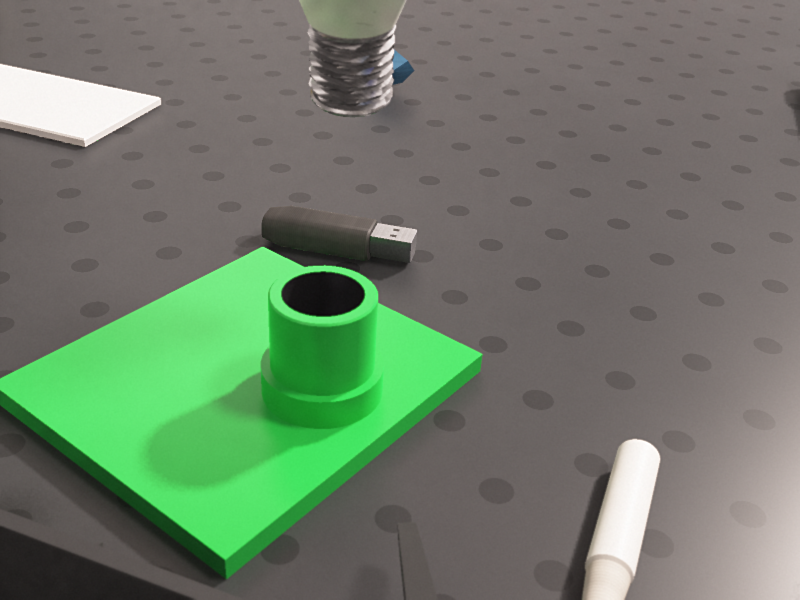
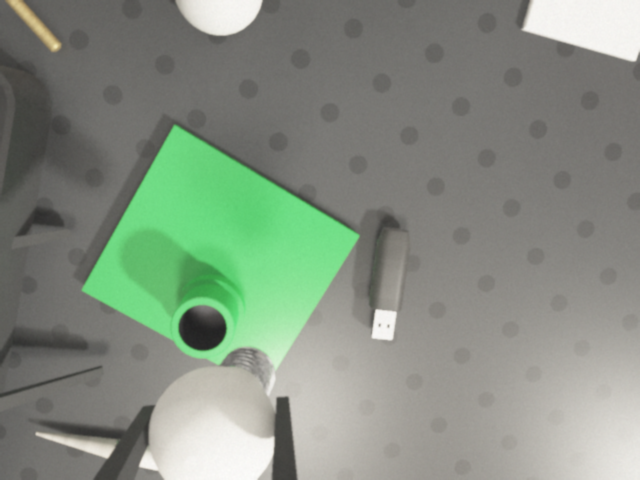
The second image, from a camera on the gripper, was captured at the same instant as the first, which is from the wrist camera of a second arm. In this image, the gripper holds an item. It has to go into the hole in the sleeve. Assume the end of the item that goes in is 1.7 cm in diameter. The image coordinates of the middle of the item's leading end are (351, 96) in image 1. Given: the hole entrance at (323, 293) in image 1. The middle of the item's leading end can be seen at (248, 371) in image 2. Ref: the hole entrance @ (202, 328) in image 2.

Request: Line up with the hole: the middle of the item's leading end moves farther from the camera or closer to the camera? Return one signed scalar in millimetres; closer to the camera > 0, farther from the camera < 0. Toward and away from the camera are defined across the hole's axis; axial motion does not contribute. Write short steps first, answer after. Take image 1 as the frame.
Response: Image 1: leading end at (351, 96), hole at (323, 293)
Image 2: leading end at (248, 371), hole at (202, 328)
Let g be the gap along the axis, d the offset away from image 1's camera, and s the offset to the right in image 1
s ≈ 4.9 mm
In image 1 it looks 39.7 mm out along the axis: 0.84 g + 0.54 d - 0.01 s = 39.7
In image 2 it looks 17.7 mm across the axis (right is positive): 0.83 d + 0.56 s = 17.7
Solving: g = 35.7 mm, d = 18.0 mm
So: +18.0
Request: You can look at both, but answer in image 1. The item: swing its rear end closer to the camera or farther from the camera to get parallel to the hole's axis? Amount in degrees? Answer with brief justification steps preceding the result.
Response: If it were straight, the item would be seen about 69° from end-on
It's seen about 60° from end-on
Its rear end leans 69 - 60 = 9° closer to the camera, so its leading end points farther from the camera
So: 9° farther
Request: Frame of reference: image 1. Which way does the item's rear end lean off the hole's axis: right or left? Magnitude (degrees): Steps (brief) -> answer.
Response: Leading end at (351, 96)
10 mm back along its center line: (351, 51)
If it were straight, that would be at (352, 47)
The difference has a component of 0.7 px left
At about 5.13 px/mm, that's 0.7 / 5.13 = 0.1 mm
Its rear end leans asin(0.1 / 10) = 1° that way, so its leading end points right
So: 1° left
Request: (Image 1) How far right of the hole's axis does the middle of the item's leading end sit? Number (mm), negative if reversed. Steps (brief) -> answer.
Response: Leading end at (351, 96), hole at (323, 293)
Gap along the axis ≈ 35.7 mm
Pushed straight in, it lands at (347, 249)
Its miss has a component of 23.0 px right
Scale that way ≈ 4.66 px/mm
Offset = 23.0 / 4.66 = 4.9 mm
So: +4.9
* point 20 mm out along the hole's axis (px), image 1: (324, 207)
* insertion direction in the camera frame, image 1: [-0.05, 0.83, 0.55]
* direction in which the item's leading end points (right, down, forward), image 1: [-0.05, 0.73, 0.68]
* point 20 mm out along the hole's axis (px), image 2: (194, 347)
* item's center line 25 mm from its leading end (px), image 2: (226, 409)
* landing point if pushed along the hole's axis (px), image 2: (255, 332)
